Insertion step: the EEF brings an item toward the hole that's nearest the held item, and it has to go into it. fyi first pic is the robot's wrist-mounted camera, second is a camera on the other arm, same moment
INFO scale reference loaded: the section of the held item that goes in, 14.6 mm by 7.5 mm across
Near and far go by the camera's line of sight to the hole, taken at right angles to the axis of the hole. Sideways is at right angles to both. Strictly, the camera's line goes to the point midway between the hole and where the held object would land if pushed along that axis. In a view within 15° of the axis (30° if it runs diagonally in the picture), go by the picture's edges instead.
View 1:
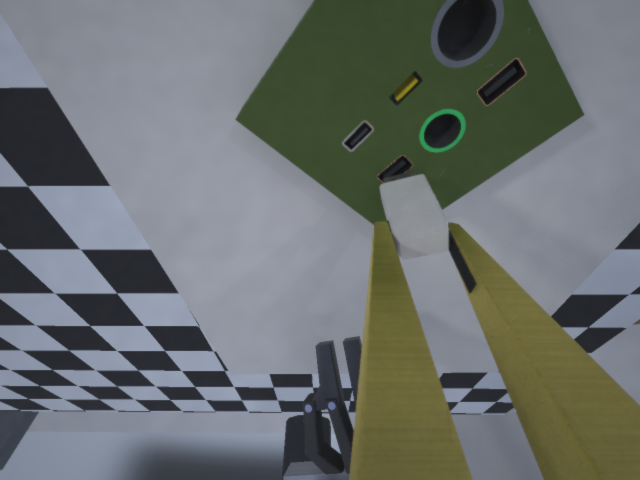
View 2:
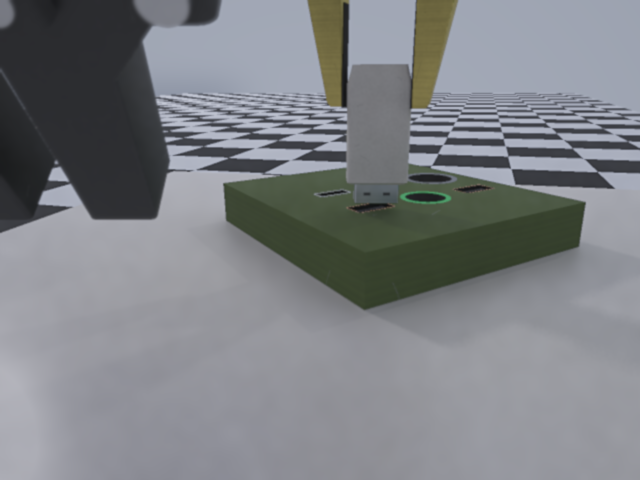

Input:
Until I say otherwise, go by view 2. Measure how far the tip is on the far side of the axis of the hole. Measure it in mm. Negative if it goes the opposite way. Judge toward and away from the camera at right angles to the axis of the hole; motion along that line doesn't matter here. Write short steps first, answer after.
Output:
View 2: tip at [375, 200], hole at [370, 207]
View 1: tip at [399, 181], hole at [394, 171]
Let g be the gap along the axis, d the offset away from view 2's camera, and s the offset to the right in view 2
s ≈ 1.6 mm
In view 2 it looks 2.1 mm out along the axis: 0.97 g + 0.26 d = 2.1
In view 1 it looks 5.1 mm out along the axis: 0.55 g - 0.81 d + 0.2 s = 5.1
Solving: g = 3.2 mm, d = -3.7 mm
Answer: -3.7
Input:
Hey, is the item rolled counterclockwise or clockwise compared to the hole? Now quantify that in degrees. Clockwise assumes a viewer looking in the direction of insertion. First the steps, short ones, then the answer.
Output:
Across its tip, its midline runs from [354, 200] to [397, 200]
Matched to the hole, that would run from [357, 203] to [392, 198]
So it's rolled about 32° clockwise
Answer: Clockwise, 32 degrees
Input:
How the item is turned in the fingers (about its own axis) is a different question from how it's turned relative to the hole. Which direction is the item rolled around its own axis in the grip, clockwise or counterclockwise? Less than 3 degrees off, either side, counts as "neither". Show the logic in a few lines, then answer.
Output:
Across its tip, its midline runs from [354, 200] to [397, 200]
Square in the fingers, that would run from [354, 199] to [396, 202]
So it's rolled about 18° counterclockwise
Answer: Counterclockwise
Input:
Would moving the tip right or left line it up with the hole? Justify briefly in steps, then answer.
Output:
Tip at [375, 200], hole at [370, 207]
Gap along the axis ≈ 3.1 mm
Pushed straight in, it lands at [375, 209]
Its miss has a component of 4.5 px right
Scale that way ≈ 2.92 px/mm
Offset = 4.5 / 2.92 = 1.5 mm
Answer: Left
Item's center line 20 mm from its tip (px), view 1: [409, 206]
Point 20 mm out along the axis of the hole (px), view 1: [403, 196]
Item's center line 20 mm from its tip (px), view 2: [377, 141]
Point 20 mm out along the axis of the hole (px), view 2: [371, 149]
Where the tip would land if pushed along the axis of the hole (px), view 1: [398, 177]
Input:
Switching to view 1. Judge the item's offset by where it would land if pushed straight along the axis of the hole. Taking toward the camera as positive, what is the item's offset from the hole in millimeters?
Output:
-4.1 mm
